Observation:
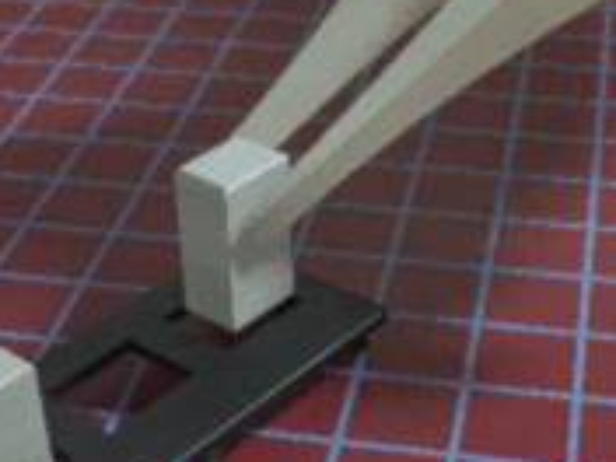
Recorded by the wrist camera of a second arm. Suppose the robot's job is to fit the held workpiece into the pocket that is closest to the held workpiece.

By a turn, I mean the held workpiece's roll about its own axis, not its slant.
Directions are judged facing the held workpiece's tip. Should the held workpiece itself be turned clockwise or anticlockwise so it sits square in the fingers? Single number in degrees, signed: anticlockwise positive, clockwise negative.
13

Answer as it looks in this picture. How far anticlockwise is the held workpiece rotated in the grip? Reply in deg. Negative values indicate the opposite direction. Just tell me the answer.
13

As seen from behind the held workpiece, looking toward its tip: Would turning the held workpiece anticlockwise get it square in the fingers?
No

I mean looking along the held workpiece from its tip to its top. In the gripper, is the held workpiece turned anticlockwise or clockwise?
Clockwise

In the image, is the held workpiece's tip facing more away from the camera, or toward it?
Away
